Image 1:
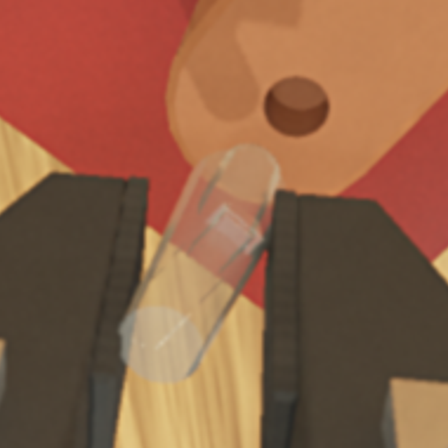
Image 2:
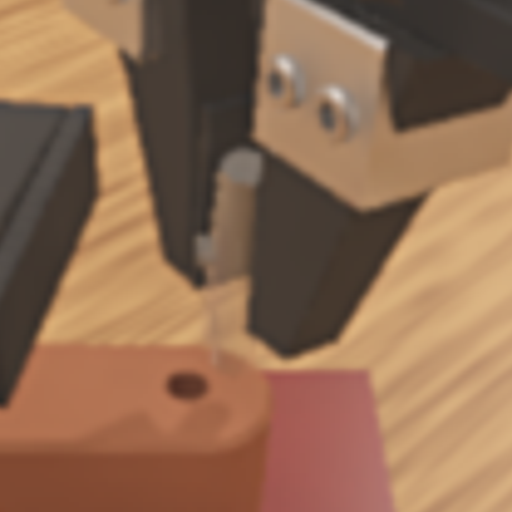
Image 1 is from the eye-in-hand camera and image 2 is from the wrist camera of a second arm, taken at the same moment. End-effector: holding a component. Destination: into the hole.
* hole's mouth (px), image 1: (296, 107)
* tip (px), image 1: (250, 171)
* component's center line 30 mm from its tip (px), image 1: (169, 327)
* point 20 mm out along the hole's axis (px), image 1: (277, 212)
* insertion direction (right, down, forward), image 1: [0.20, -0.50, 0.84]
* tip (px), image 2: (232, 361)
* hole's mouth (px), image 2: (187, 385)
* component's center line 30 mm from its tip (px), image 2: (245, 183)
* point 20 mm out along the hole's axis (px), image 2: (194, 263)
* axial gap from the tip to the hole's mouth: 4.5 mm
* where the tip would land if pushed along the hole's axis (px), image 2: (229, 387)
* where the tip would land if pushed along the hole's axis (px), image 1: (255, 149)
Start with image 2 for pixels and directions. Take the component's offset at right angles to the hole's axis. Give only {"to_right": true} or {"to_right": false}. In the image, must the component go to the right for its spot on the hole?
{"to_right": false}
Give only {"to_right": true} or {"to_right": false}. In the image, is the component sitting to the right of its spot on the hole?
{"to_right": true}
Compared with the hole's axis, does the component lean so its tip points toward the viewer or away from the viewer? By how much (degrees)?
away, 7 degrees
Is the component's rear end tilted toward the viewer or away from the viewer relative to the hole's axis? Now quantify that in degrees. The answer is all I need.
toward, 7 degrees
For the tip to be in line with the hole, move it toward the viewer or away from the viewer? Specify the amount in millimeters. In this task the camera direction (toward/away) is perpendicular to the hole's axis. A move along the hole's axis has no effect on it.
toward, 0.2 mm
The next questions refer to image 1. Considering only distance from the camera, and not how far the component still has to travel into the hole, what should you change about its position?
Move it closer to the camera
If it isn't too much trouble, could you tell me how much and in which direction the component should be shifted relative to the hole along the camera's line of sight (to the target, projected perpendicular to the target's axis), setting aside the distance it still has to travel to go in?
4.7 mm toward the camera
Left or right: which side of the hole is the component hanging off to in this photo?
left
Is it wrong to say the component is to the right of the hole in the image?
Yes
